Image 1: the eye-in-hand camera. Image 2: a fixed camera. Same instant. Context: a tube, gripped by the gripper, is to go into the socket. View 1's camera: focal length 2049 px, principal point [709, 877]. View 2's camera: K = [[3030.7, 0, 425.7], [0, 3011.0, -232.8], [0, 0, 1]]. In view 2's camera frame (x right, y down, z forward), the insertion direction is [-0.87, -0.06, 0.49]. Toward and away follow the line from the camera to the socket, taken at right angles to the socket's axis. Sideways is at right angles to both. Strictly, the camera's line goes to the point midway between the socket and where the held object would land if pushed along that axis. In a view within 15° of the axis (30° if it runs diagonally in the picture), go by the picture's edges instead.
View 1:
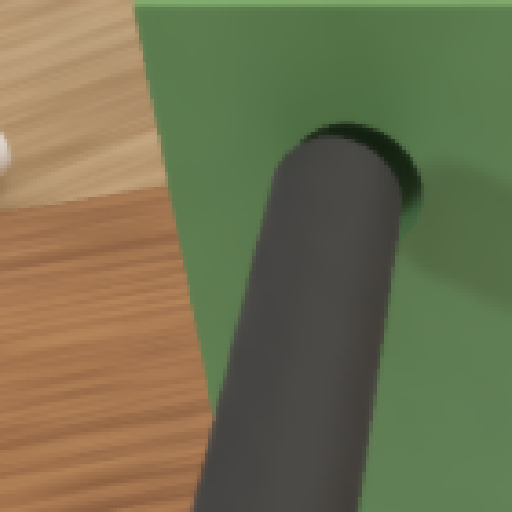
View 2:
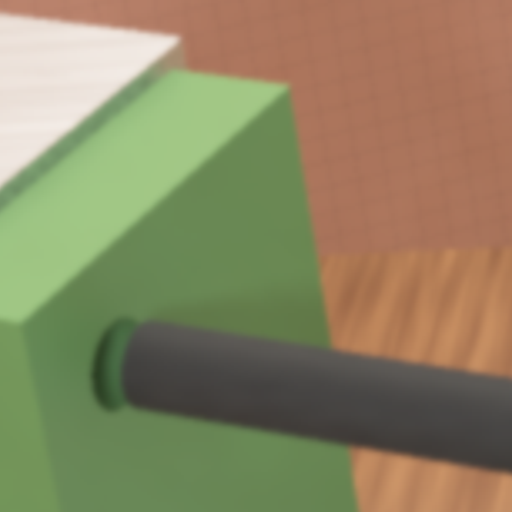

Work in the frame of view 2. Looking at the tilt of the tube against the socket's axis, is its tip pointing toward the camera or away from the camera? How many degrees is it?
toward, 2°
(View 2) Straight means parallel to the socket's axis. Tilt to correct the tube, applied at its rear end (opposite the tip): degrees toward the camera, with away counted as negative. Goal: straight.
2°
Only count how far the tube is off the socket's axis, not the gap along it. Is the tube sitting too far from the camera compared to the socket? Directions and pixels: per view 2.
No
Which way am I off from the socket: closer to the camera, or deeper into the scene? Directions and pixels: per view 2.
Closer to the camera.
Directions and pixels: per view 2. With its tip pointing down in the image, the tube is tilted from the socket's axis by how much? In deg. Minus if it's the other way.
1
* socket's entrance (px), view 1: [354, 188]
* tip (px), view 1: [336, 199]
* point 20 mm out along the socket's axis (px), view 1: [319, 322]
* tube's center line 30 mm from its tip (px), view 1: [294, 418]
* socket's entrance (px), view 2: [119, 364]
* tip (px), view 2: [145, 364]
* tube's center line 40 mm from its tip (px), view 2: [475, 419]
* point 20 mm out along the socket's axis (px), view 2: [273, 394]
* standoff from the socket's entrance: 4 mm
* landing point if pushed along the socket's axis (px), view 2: [113, 358]
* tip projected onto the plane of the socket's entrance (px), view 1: [343, 174]
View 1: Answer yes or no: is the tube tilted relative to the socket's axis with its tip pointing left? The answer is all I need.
yes
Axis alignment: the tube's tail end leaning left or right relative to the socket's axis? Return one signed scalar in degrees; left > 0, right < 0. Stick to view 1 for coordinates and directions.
-2
